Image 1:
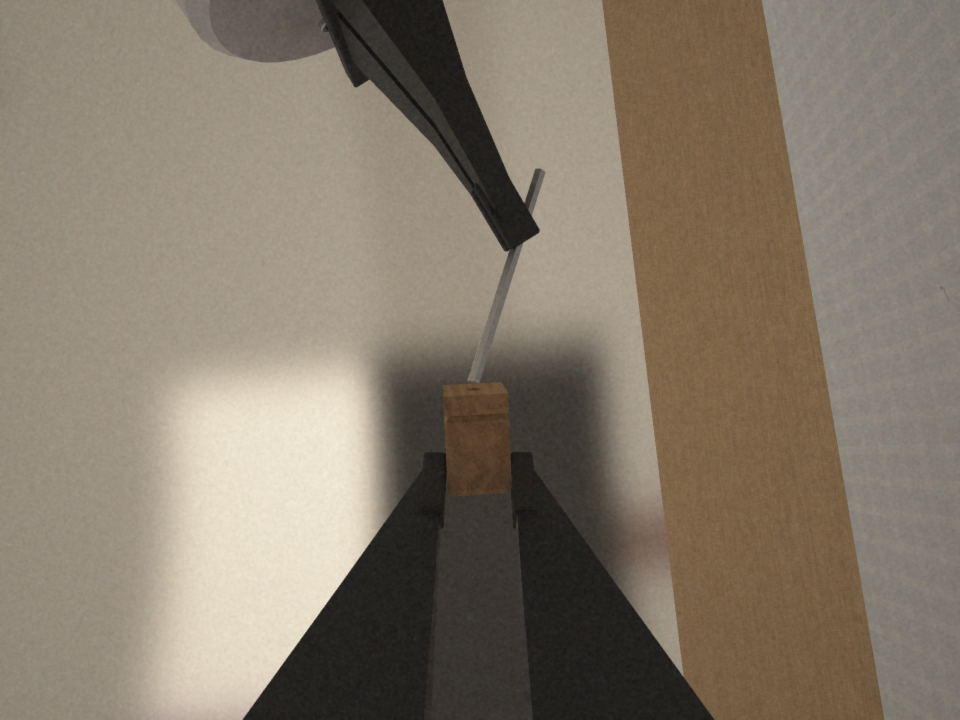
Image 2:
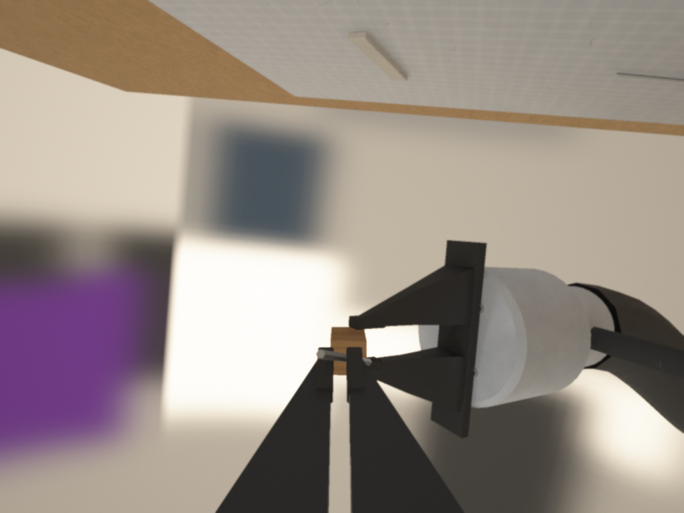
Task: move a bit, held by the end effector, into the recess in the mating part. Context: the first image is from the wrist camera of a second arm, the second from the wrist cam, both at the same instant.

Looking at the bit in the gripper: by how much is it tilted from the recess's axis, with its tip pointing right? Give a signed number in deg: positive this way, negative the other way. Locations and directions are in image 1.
-20
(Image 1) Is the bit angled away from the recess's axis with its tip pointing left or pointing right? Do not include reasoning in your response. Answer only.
left
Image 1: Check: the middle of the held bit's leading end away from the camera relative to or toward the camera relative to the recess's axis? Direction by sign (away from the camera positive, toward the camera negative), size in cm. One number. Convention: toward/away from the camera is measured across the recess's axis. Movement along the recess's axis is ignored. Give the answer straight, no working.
-0.82
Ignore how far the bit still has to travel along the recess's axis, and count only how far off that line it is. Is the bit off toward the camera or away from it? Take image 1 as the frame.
toward
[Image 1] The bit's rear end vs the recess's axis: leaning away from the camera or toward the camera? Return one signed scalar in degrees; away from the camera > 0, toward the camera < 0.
21
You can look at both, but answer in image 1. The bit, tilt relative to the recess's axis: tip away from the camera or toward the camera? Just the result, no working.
toward
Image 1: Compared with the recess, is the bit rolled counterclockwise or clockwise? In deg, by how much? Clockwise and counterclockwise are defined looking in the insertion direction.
Unclear from this view: probably between 4° clockwise and 29° counterclockwise. A closer look or another angle would help.
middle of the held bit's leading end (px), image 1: (473, 382)
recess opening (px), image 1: (473, 388)
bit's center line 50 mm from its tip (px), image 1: (534, 189)
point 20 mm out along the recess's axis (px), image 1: (470, 304)
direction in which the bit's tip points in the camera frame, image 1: [-0.29, 0.93, -0.22]
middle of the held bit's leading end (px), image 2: (368, 362)
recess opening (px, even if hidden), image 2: (348, 358)
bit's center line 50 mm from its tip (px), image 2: (326, 355)
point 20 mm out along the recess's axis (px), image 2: (349, 376)
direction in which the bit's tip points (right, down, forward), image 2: [0.31, 0.27, 0.91]
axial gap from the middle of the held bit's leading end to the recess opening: 0.29 cm
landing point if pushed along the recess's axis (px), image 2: (367, 359)
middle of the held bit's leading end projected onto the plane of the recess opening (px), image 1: (473, 395)
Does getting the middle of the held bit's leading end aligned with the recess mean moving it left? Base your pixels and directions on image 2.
yes
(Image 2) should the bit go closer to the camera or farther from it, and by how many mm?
closer to the camera, 1.6 mm
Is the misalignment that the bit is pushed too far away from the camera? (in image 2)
Yes
